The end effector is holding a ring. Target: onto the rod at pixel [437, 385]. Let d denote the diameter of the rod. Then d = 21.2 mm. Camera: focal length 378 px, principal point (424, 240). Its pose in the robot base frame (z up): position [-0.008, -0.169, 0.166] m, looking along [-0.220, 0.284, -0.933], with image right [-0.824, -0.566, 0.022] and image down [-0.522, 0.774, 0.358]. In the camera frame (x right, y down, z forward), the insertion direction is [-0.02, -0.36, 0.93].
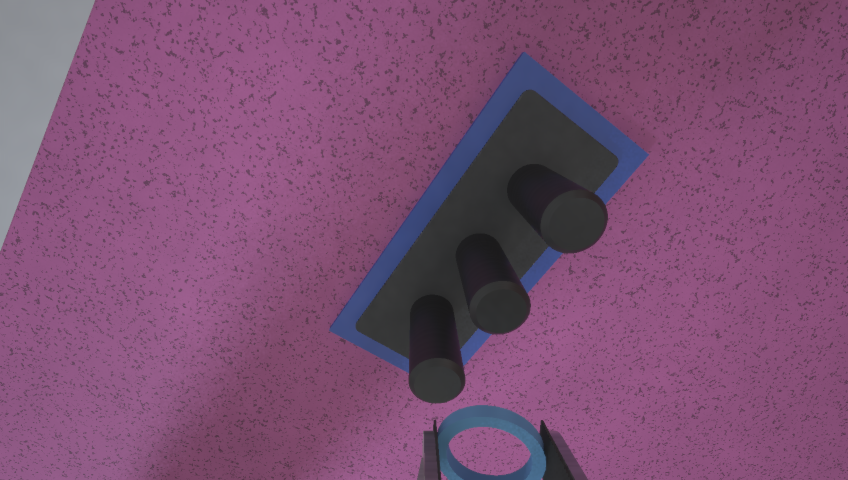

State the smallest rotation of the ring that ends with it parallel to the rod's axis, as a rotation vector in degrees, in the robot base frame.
[7, -9, 0]
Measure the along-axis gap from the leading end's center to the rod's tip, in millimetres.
21 mm
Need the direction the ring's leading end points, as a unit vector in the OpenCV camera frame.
[0.18, -0.36, 0.92]
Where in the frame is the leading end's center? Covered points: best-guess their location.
(488, 445)
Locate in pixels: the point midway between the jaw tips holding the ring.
(487, 442)
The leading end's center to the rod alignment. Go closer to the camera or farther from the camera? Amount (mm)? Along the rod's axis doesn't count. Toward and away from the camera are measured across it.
closer, 8 mm
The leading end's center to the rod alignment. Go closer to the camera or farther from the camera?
closer
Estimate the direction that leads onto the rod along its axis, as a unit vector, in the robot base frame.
[0.00, 0.00, -1.00]
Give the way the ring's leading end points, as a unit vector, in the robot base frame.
[-0.16, -0.12, -0.98]
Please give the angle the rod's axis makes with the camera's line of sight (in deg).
42°
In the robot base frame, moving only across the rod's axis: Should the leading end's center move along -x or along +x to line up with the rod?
+x
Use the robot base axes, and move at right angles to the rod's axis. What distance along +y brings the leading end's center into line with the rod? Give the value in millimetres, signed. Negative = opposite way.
4
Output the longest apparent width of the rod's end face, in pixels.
47 px
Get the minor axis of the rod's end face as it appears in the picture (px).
37 px
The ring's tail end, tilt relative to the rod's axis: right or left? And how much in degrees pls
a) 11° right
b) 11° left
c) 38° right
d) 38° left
b
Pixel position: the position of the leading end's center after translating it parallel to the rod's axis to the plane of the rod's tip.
(478, 396)
